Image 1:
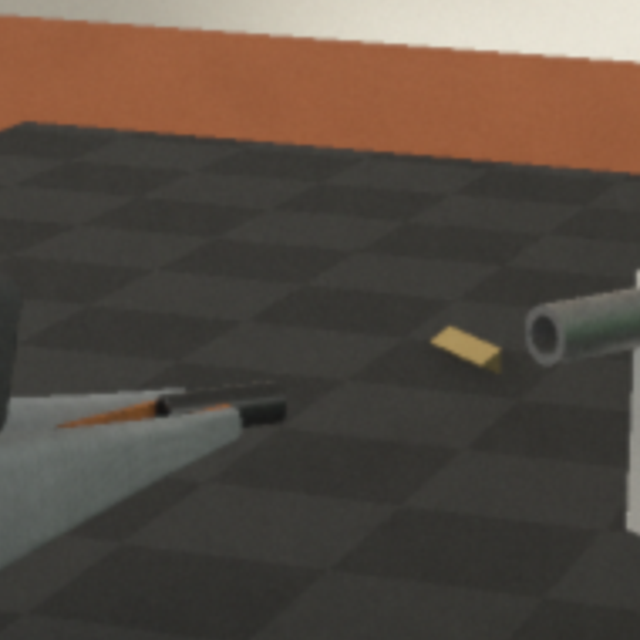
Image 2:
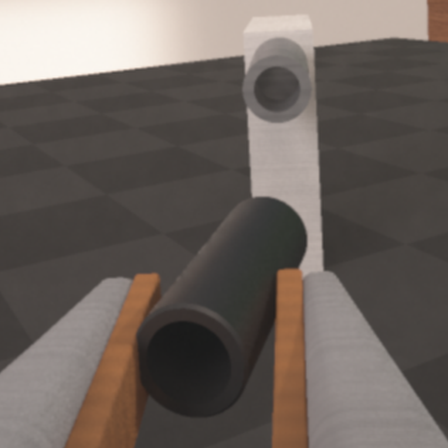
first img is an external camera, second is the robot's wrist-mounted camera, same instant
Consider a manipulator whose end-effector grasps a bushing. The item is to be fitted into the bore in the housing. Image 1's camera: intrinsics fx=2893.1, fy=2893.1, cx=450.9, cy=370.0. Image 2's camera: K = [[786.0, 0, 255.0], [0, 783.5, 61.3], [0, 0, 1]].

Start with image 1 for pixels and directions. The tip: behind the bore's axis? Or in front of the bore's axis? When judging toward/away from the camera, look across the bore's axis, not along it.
behind

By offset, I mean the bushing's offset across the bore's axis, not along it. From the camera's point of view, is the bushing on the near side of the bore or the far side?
The far side.

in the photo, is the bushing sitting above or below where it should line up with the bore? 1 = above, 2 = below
2

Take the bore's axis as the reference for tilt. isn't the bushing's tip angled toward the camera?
yes

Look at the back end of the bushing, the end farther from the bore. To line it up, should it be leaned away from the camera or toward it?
Toward it

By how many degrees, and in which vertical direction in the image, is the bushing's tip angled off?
3.4° down

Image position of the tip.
[277, 401]

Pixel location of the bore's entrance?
[544, 335]

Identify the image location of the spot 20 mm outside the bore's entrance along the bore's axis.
[476, 348]

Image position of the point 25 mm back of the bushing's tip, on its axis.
[167, 415]

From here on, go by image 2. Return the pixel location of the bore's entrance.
[277, 89]

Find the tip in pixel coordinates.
[265, 237]

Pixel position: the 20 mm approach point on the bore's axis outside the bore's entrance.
[275, 108]

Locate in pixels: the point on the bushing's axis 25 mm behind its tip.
[193, 355]

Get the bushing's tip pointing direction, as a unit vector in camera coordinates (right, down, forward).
[0.23, -0.14, 0.96]

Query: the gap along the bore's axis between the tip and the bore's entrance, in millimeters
74.6 mm

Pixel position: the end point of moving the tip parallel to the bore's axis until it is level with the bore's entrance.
[277, 106]

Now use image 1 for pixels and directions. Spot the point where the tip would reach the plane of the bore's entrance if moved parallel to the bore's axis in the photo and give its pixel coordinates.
[543, 349]
